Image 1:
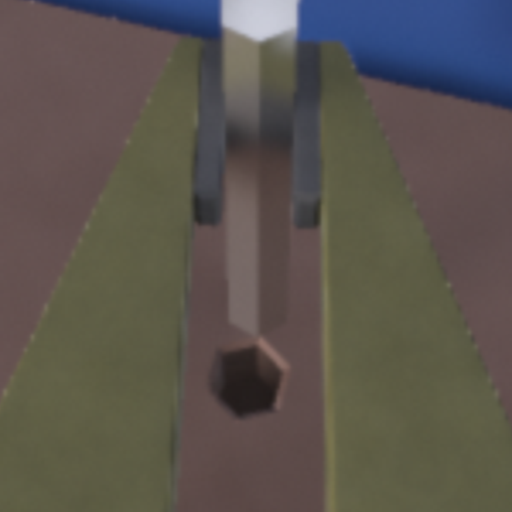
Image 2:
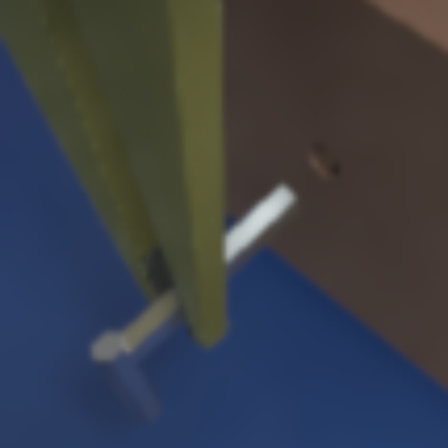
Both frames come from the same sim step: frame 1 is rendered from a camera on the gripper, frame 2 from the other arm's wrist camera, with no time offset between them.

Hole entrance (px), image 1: [248, 377]
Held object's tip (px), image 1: [258, 309]
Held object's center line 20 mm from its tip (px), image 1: [259, 159]
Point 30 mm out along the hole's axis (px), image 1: [247, 202]
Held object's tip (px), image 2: [289, 197]
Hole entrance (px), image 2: [323, 161]
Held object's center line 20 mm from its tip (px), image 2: [201, 278]
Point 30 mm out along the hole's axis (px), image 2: [183, 264]
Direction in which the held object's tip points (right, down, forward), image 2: [0.69, -0.66, 0.31]
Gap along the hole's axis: 7.6 mm
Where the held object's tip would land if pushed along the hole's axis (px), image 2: [322, 172]
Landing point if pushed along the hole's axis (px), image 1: [257, 347]
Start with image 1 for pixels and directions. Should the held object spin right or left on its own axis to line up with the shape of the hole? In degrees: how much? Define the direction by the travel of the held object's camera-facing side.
14° left
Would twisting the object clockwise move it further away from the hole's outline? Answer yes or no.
No
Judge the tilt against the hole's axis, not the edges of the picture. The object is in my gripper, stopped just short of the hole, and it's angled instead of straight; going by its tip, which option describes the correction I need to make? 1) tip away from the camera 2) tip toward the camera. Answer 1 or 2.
1
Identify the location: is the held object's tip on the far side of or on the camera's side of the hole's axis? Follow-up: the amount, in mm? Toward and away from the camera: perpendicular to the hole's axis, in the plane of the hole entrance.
2.7 mm to the far side
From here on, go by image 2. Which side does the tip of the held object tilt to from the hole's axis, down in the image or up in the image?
Up
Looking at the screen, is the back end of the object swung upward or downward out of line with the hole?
downward
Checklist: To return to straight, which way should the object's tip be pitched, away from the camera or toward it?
The tip should be pitched 5° away from the camera.
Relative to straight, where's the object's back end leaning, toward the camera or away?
It's leaning away from the camera.
